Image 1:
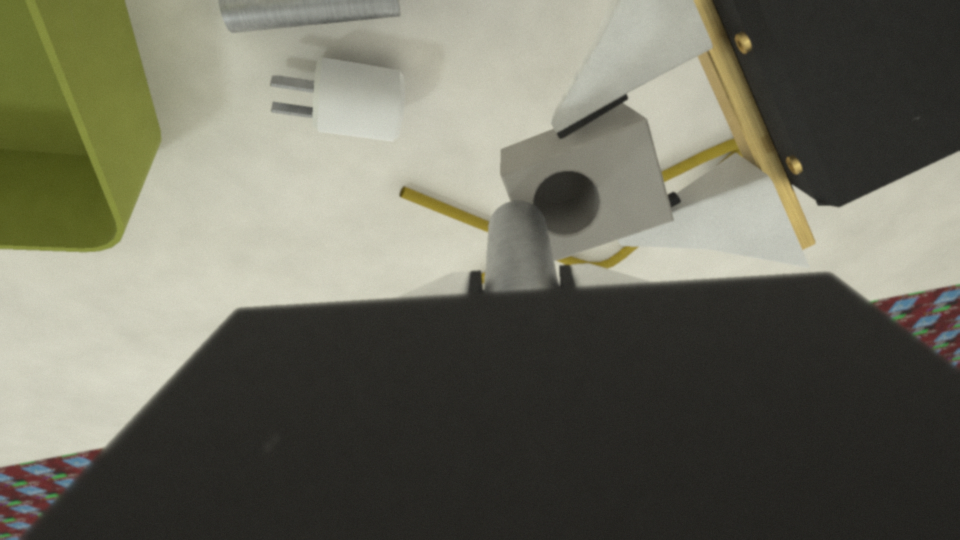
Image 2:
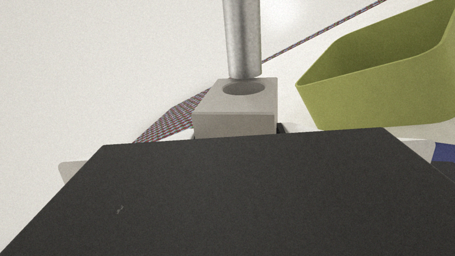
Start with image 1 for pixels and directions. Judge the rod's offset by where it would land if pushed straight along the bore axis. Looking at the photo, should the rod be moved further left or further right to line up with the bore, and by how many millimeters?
Further right, 14 mm
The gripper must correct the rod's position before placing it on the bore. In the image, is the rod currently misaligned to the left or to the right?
To the left
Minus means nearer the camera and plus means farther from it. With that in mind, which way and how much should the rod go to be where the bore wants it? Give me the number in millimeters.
-3 mm
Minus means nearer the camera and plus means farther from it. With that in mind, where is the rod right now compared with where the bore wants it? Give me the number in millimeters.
+3 mm
